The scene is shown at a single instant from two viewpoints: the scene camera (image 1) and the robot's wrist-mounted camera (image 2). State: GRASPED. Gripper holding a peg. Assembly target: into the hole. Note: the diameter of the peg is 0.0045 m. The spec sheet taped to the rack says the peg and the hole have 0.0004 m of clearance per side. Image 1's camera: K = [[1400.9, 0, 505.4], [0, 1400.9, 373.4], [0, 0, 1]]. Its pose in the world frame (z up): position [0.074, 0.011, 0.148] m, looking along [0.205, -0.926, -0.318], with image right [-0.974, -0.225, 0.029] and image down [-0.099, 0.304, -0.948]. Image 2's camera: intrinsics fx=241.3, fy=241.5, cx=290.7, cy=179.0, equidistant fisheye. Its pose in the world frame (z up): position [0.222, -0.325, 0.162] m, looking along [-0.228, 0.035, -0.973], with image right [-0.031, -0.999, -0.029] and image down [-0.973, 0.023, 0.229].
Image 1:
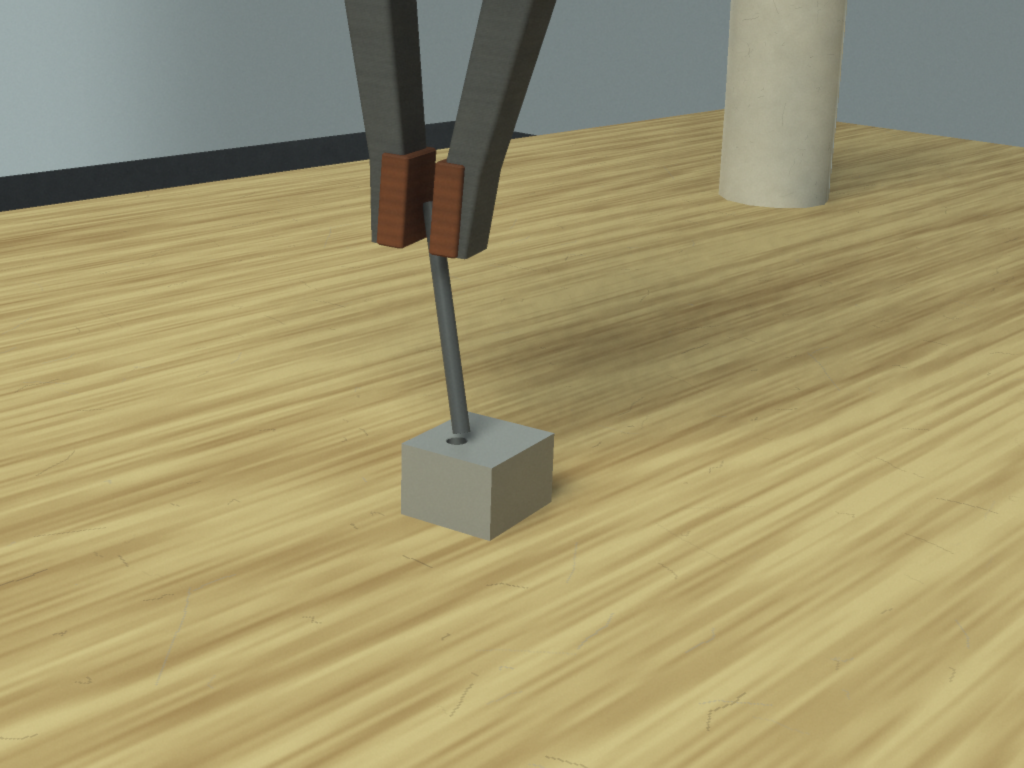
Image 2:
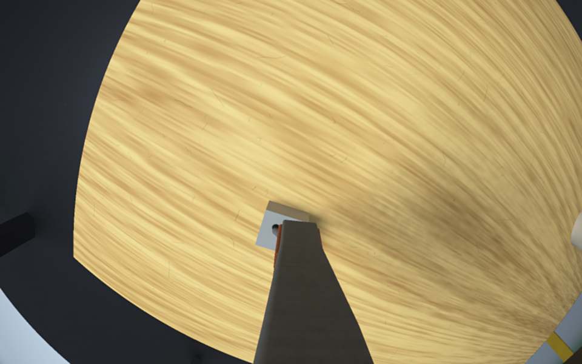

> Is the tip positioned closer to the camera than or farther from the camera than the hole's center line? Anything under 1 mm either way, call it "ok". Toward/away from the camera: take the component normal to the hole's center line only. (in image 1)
ok

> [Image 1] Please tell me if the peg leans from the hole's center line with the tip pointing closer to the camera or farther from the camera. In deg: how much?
closer, 21°

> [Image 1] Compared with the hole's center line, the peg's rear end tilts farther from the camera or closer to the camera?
farther

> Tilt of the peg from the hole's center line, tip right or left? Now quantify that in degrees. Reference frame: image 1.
right, 9°

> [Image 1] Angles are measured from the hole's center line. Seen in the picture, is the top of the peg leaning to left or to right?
left
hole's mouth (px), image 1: (456, 440)
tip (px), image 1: (461, 433)
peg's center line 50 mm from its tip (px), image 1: (435, 237)
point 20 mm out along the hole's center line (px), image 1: (458, 365)
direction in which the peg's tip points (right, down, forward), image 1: [0.13, 0.99, -0.04]
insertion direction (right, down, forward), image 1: [-0.03, 0.95, 0.32]
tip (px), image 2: (275, 231)
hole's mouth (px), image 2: (275, 227)
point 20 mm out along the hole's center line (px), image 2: (272, 242)
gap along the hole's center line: 0.23 cm
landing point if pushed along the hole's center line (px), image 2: (275, 229)
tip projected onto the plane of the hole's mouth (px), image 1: (461, 441)

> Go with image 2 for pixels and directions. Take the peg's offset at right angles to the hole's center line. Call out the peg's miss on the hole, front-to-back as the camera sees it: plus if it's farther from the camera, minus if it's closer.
+1.3 mm

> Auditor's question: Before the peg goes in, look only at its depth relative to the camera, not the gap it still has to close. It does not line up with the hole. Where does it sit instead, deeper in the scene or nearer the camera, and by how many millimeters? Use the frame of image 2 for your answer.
Deeper in the scene, 1.3 mm
